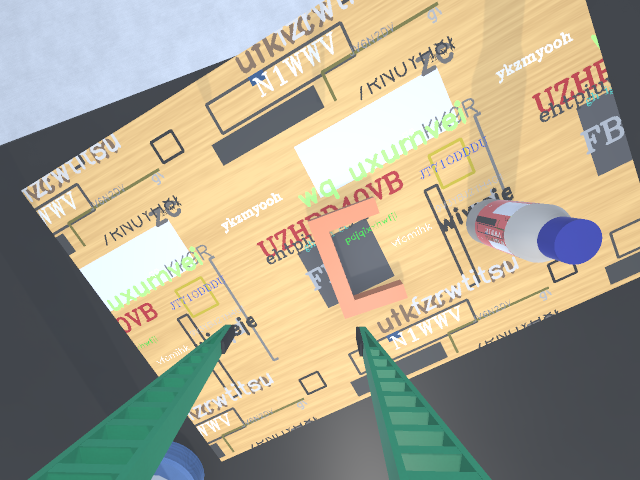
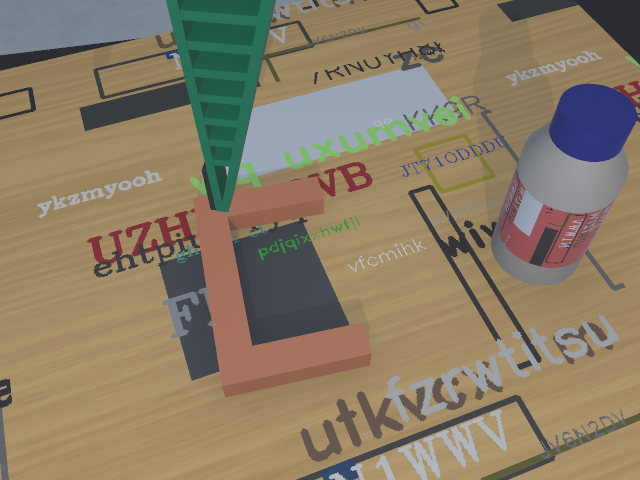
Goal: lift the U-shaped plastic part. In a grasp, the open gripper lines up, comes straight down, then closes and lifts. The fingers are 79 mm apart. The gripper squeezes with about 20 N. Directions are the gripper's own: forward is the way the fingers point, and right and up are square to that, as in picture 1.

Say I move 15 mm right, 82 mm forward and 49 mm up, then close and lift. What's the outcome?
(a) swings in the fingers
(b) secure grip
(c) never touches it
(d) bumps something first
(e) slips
b

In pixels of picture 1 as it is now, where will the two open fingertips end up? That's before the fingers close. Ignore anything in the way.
[276, 233] and [363, 234]

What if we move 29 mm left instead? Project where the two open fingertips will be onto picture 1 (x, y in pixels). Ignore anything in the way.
[190, 329] and [311, 331]

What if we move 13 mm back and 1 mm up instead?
[228, 340] and [358, 342]
